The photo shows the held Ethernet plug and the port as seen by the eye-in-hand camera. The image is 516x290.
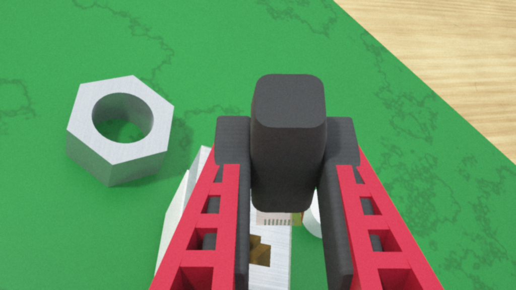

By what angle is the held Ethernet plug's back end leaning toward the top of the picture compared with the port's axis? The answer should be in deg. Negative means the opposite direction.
1
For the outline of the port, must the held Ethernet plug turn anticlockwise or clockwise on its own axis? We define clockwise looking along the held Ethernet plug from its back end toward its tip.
clockwise
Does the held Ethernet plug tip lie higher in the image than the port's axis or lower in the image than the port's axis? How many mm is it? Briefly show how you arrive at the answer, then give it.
Tip at (278, 214), port at (251, 252)
Gap along the axis ≈ 20.4 mm
Pushed straight in, it lands at (252, 240)
Its miss has a component of 12.3 px toward the top of the picture
Scale that way ≈ 3.29 px/mm
Offset = 12.3 / 3.29 = 3.7 mm
So: higher, 3.7 mm
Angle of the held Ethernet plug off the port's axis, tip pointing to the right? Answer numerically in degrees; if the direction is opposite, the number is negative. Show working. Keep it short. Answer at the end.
Tip at (278, 214)
30 mm back along its center line: (284, 153)
If it were straight, that would be at (332, 160)
The difference has a component of 44.8 px to the left
At about 4.45 px/mm, that's 44.8 / 4.45 = 10.1 mm
Its back end leans asin(10.1 / 30) = 20° that way, so its tip points to the right
So: 20
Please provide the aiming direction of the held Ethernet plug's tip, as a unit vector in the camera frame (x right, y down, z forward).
[-0.01, 0.53, 0.85]
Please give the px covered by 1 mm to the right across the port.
3.3
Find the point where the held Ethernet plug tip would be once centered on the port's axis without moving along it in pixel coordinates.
(278, 227)
